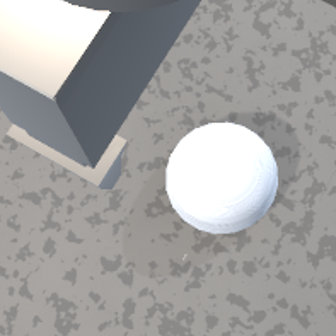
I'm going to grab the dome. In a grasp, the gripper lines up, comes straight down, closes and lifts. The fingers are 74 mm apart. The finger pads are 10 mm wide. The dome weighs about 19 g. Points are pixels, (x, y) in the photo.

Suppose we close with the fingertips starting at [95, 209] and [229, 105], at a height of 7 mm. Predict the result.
A finger catches its edge, and pushes it aside.
